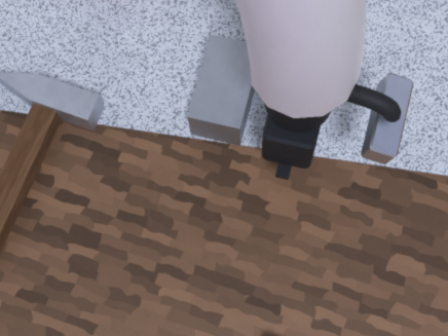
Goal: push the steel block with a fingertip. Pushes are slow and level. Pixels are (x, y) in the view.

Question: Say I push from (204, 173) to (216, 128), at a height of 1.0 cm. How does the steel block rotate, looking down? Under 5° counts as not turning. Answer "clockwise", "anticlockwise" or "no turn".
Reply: no turn
